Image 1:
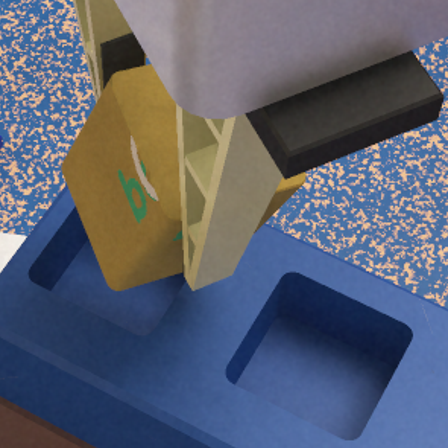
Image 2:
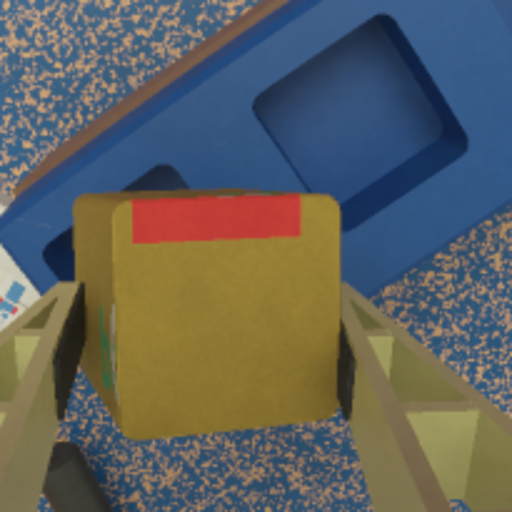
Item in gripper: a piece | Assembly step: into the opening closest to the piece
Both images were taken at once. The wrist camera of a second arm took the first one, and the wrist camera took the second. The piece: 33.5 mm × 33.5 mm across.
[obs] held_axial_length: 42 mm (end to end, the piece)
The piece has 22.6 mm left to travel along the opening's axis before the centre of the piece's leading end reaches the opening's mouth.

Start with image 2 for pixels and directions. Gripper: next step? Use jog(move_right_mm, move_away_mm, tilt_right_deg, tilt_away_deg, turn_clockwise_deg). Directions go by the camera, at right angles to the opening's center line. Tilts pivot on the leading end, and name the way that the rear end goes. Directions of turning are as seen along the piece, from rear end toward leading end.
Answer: jog(-3.3, 6.1, -14, 15, -36)
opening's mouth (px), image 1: (121, 255)
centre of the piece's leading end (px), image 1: (148, 209)
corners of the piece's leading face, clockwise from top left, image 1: (57, 161), (184, 129), (238, 255), (110, 294)
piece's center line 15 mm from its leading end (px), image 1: (168, 182)
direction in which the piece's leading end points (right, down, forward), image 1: [-0.31, 0.34, 0.89]
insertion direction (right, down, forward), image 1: [-0.02, 0.52, 0.85]
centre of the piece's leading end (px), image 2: (164, 280)
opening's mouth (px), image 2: (149, 270)
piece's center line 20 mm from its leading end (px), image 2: (192, 295)
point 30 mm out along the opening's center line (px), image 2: (137, 321)
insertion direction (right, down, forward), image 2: [0.02, -0.32, 0.95]
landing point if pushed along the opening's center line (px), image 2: (169, 246)
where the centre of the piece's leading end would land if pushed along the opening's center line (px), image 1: (148, 261)
